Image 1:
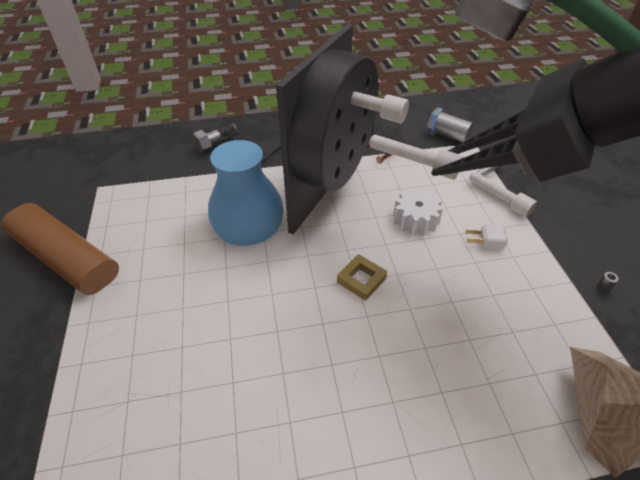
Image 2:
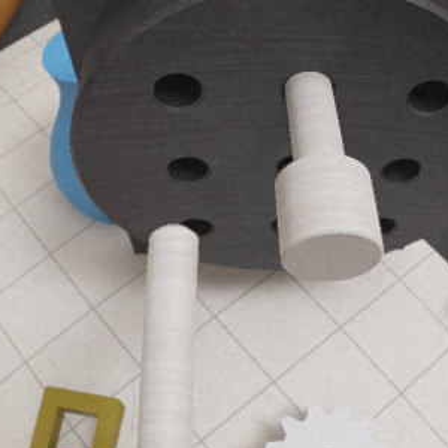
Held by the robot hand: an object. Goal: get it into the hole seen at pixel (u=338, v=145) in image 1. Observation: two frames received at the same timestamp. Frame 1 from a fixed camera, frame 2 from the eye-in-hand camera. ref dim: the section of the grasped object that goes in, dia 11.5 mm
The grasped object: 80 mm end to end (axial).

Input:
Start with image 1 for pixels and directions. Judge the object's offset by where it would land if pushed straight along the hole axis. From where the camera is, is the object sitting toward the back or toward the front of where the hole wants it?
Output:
front
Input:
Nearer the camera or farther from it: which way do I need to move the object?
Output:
Farther from it.
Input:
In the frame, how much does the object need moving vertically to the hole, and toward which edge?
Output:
12.5 mm, toward the bottom edge
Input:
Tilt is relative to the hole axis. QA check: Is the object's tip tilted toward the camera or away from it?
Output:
The tip is tilted 2° away from the camera.
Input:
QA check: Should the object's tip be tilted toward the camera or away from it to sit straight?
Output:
The tip should be tilted 2° toward the camera.
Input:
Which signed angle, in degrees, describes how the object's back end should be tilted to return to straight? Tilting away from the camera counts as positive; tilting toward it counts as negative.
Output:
+2°
